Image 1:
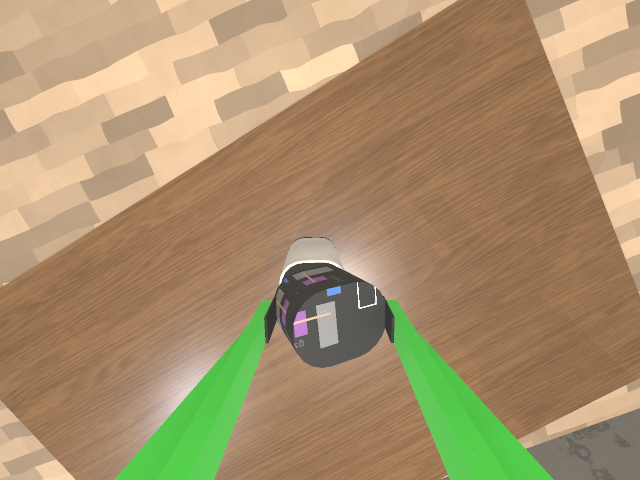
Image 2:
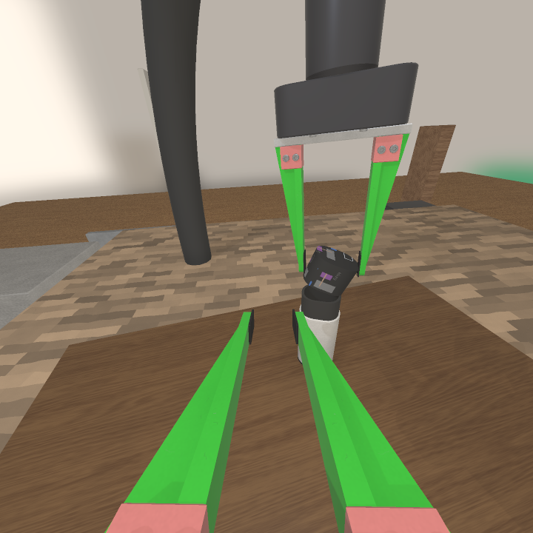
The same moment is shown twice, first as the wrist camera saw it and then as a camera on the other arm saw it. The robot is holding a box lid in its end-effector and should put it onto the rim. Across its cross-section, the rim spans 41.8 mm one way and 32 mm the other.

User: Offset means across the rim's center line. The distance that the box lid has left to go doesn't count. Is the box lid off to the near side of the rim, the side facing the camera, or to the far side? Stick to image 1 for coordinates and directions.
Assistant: near
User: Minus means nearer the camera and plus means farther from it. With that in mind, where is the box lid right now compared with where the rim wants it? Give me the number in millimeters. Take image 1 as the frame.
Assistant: -4.9 mm
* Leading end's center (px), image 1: (315, 299)
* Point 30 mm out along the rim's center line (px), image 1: (314, 325)
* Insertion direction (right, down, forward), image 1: [-0.03, -0.19, 0.98]
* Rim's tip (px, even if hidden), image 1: (314, 300)
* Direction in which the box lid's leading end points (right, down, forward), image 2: [-0.30, 0.78, 0.55]
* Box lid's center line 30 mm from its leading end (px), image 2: (335, 260)
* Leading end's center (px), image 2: (322, 282)
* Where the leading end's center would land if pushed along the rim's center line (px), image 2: (321, 290)
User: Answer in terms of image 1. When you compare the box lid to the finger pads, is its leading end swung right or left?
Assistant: Left
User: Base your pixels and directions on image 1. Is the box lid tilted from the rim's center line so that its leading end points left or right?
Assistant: Left
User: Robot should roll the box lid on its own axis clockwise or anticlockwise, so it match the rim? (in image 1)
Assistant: clockwise
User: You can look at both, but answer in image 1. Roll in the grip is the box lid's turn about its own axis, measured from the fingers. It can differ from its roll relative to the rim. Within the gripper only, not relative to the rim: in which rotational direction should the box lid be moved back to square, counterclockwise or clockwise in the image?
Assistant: Clockwise
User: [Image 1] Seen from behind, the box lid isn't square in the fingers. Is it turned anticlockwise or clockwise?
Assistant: anticlockwise
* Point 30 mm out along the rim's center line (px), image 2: (323, 269)
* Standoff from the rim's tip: 10.4 mm
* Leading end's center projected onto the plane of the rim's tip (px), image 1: (314, 292)
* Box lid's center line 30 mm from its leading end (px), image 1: (339, 321)
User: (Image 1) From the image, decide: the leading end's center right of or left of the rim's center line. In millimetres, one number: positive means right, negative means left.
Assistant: +0.5
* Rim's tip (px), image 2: (321, 292)
